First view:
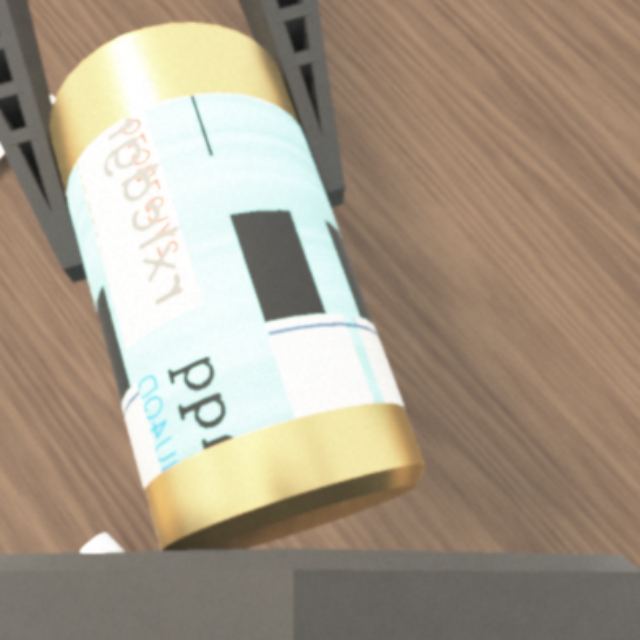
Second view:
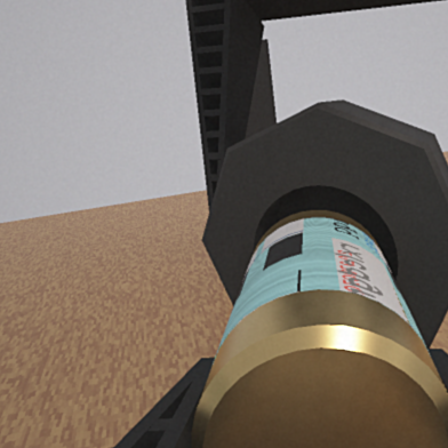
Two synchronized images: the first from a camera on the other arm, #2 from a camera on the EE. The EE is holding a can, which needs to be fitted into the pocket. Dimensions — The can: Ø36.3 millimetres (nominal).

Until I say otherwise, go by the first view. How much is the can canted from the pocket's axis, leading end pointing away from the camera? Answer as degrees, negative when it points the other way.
1
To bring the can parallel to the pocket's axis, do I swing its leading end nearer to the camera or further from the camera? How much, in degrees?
Nearer, 1°
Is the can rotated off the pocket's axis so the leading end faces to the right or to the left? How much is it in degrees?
Right, 18°
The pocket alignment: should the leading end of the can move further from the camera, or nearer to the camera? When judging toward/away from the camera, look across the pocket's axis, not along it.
Nearer
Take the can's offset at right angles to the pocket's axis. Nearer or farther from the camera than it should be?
farther
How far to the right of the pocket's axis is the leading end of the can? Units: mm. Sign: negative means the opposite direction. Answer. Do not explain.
0
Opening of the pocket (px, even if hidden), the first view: (299, 563)
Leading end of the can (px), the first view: (300, 525)
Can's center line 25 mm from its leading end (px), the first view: (245, 354)
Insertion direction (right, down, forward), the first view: [0.00, 0.97, -0.24]
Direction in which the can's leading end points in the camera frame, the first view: [0.30, 0.93, -0.23]
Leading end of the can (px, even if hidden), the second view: (317, 273)
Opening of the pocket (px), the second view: (322, 258)
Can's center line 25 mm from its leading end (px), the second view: (319, 315)
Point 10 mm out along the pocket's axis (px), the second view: (311, 272)
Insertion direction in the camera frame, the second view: [0.31, -0.21, 0.93]
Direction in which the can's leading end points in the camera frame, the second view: [0.00, -0.20, 0.98]
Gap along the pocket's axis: 5 mm
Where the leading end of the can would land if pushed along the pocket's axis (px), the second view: (322, 266)
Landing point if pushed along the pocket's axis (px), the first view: (300, 564)
